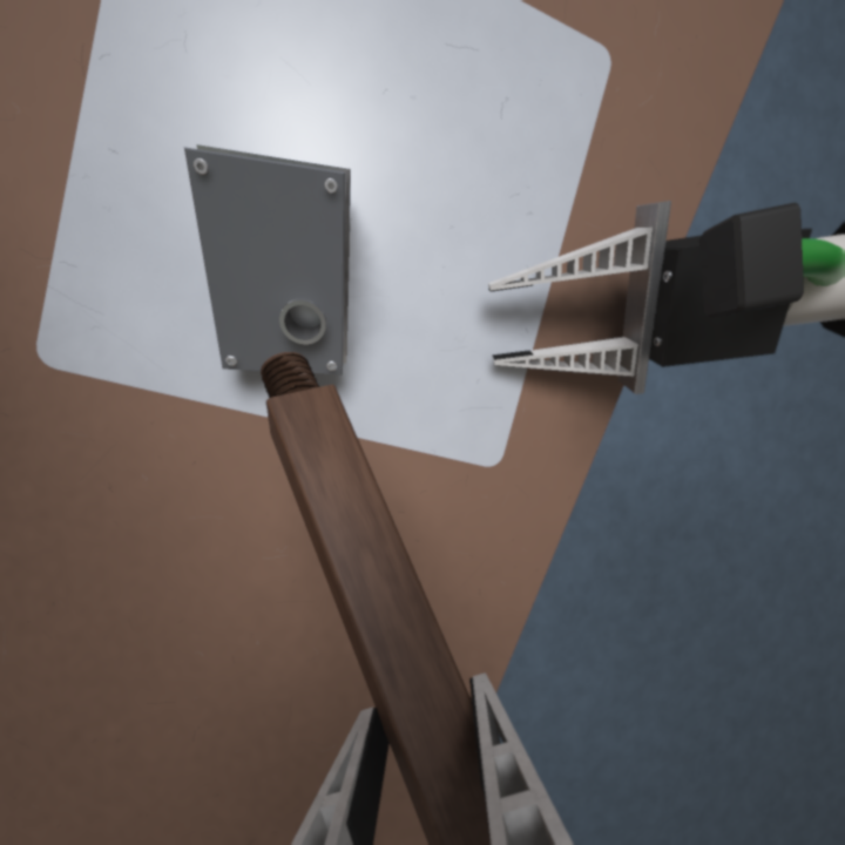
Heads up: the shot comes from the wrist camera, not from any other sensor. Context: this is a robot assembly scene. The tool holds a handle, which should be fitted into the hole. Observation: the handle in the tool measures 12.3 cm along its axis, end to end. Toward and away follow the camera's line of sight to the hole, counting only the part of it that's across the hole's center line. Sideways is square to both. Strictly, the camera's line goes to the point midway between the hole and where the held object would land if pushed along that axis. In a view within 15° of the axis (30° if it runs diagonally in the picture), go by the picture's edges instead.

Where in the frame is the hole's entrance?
(302, 323)
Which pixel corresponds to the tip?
(284, 367)
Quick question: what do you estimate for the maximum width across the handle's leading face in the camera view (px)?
46
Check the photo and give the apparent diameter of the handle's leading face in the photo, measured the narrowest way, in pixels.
29
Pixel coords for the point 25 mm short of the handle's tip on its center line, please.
(309, 427)
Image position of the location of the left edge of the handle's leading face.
(262, 367)
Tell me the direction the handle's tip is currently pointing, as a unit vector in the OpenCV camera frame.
[-0.45, -0.79, 0.41]
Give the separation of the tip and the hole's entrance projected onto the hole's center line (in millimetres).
63
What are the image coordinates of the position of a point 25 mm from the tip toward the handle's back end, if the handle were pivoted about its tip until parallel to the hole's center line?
(270, 405)
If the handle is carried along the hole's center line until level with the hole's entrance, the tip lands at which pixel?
(305, 312)
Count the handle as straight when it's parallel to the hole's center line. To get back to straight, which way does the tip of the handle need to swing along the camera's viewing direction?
Away from the camera
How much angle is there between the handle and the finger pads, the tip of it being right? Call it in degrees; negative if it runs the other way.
-11
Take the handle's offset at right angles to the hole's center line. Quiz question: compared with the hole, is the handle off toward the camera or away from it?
Toward it
